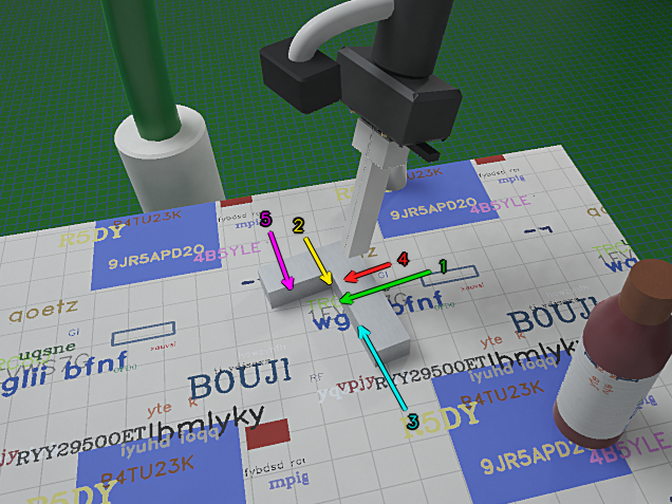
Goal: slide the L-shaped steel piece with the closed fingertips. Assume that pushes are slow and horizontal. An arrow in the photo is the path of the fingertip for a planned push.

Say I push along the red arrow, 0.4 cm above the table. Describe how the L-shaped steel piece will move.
It slides, and turns counterclockwise by about 20° (seen from above).
